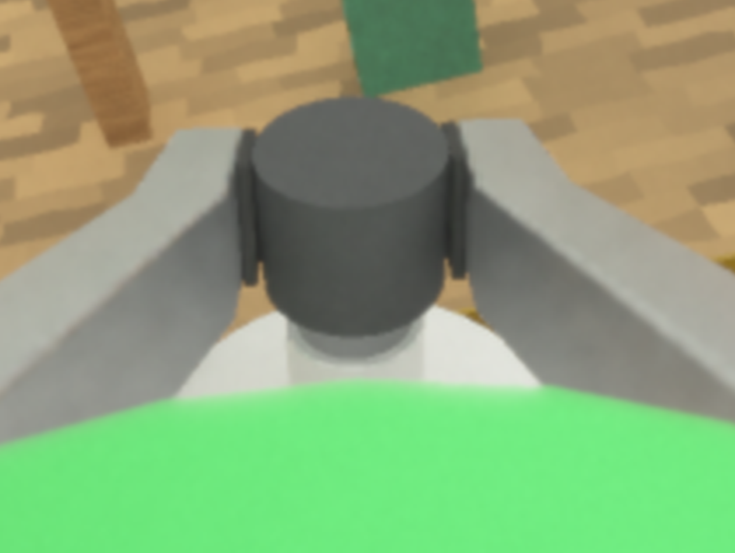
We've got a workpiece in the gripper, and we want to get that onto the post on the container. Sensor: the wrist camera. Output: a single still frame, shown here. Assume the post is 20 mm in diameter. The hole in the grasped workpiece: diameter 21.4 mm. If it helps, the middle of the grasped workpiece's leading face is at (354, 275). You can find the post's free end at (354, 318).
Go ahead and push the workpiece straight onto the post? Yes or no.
Yes. It's lined up and straight, so push it straight on.
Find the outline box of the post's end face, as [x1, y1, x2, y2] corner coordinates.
[286, 273, 422, 366]
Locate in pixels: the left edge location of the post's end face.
(286, 320)
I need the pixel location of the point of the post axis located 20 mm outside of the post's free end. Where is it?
(350, 205)
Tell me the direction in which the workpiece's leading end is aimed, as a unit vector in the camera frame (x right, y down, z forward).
[0.02, 0.80, 0.59]
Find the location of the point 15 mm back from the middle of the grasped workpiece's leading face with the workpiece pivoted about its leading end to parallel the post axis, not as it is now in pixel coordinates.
(351, 187)
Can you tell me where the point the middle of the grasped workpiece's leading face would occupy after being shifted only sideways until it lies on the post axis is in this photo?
(352, 275)
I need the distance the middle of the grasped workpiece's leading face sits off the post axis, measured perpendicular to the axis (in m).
0.000
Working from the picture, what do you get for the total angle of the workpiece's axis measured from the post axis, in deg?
0
